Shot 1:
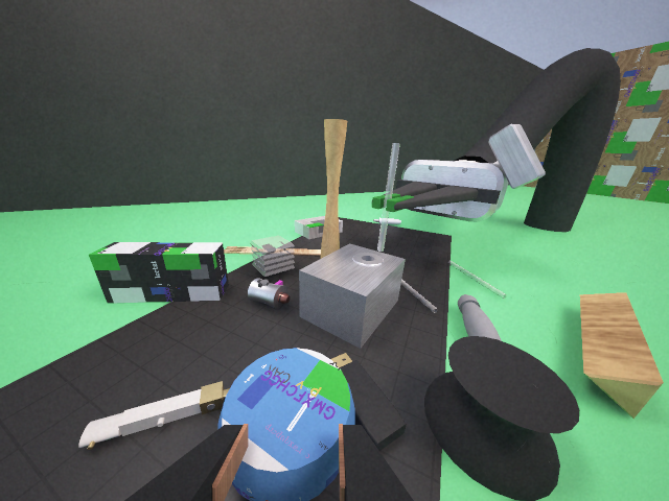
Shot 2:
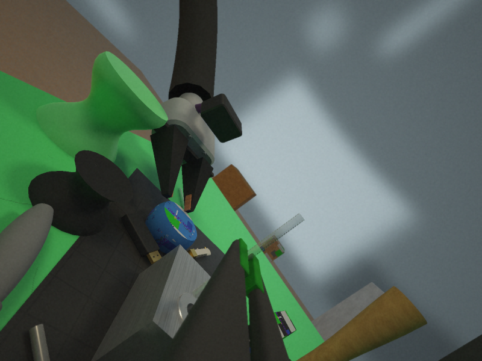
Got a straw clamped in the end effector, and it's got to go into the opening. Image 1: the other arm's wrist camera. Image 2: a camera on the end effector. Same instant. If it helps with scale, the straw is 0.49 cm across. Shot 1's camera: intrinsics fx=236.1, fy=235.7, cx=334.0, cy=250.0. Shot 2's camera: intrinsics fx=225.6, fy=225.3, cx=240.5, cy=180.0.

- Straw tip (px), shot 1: (380, 250)
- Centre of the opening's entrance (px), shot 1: (368, 258)
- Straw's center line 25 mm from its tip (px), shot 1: (384, 219)
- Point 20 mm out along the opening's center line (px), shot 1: (370, 235)
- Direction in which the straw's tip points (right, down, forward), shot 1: [-0.06, 0.92, 0.39]
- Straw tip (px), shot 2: (195, 294)
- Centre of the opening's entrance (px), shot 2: (193, 312)
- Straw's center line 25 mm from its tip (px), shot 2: (228, 270)
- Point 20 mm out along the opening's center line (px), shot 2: (219, 294)
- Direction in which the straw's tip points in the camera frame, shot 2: [-0.79, 0.61, 0.09]
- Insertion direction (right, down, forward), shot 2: [-0.80, 0.59, 0.08]
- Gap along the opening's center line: 9.3 mm
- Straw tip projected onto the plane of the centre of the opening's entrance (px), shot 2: (182, 303)
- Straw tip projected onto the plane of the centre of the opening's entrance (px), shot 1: (378, 261)
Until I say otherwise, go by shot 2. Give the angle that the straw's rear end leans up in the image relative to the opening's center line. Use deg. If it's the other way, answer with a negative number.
1
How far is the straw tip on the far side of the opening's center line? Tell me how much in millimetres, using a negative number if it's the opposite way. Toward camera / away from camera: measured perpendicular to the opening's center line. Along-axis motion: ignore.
-5.6
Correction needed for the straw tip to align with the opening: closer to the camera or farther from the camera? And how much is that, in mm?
5.6 mm farther
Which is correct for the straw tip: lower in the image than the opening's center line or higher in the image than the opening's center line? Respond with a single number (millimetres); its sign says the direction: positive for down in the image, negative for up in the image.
-7.6
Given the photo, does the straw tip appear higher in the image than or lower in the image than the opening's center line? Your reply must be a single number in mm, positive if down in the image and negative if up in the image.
-7.6
